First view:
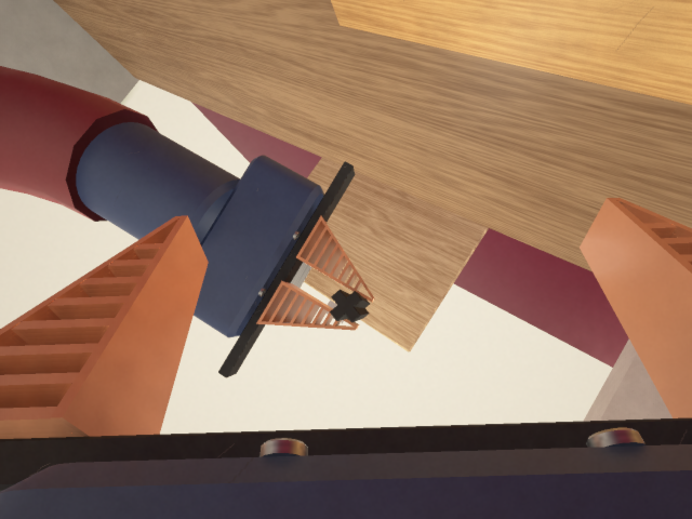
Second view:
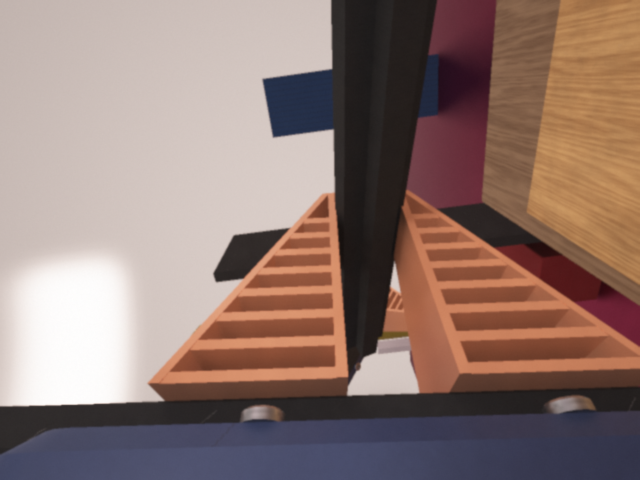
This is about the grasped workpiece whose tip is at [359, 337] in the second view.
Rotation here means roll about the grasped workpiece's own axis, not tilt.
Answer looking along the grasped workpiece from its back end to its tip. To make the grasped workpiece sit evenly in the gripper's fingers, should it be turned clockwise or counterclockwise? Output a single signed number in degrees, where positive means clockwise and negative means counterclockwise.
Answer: 20

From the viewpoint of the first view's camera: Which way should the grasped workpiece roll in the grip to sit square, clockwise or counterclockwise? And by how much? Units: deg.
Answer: 20° counterclockwise

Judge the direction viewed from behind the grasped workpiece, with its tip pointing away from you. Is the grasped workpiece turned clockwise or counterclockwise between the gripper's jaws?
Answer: Counterclockwise
